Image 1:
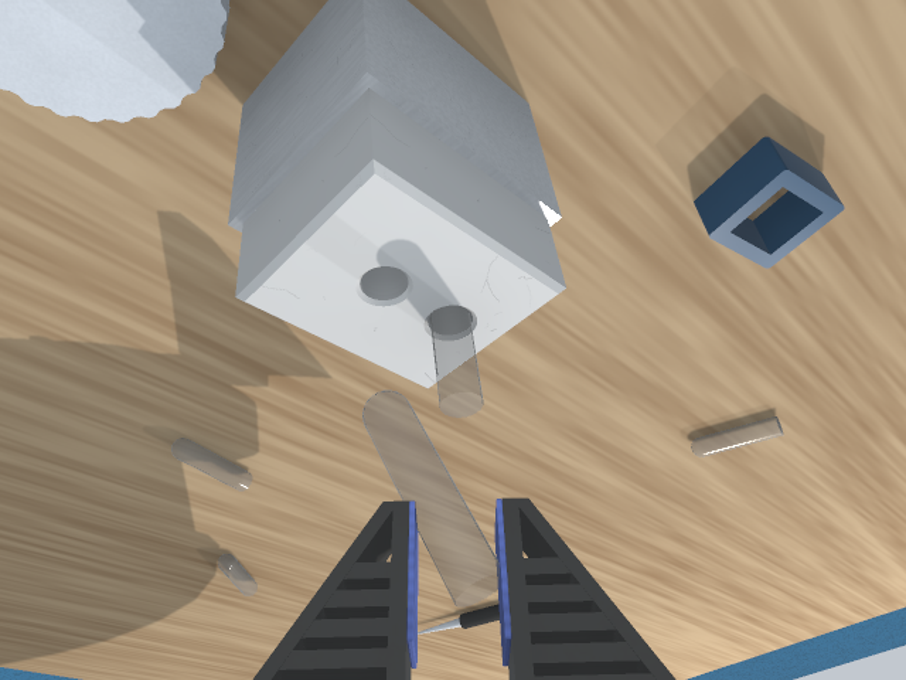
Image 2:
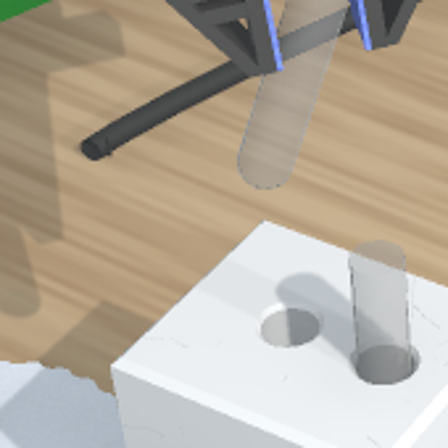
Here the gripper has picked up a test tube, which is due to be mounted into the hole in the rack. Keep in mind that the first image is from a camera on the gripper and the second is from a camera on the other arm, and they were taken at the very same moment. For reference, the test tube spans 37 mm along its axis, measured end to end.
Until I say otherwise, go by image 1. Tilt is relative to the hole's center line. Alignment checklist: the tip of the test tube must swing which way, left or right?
right

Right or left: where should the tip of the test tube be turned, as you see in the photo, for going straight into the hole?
right

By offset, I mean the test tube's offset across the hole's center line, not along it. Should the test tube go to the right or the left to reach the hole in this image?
The right

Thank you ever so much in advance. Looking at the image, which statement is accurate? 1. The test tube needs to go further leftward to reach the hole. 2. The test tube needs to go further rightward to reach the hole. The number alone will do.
2

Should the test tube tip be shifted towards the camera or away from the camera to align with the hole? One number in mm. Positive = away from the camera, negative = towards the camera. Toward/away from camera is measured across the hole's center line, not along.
1.4

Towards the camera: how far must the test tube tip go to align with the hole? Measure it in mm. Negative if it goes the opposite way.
-1.4
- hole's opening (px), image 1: x=384, y=286
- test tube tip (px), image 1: x=378, y=397
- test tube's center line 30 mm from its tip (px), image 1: x=457, y=546
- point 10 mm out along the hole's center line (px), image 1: x=386, y=325
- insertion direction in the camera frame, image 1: [-0.10, -0.76, 0.64]
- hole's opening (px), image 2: x=289, y=323
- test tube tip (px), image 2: x=258, y=183
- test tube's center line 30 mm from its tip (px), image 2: x=313, y=14
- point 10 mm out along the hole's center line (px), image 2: x=284, y=275
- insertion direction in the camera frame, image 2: [0.03, 0.72, 0.70]
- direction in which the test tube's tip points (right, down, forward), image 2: [-0.32, 0.72, 0.61]
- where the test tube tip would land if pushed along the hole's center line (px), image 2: x=274, y=320
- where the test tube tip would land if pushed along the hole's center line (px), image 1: x=372, y=282
